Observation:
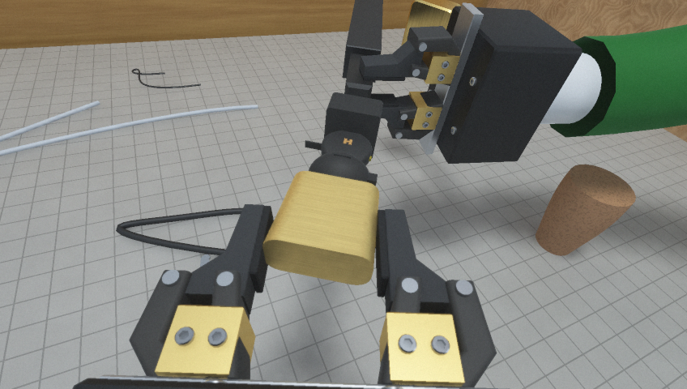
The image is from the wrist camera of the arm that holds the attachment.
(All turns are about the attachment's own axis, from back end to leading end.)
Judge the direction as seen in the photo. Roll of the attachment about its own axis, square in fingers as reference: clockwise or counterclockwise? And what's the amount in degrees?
4.9° clockwise
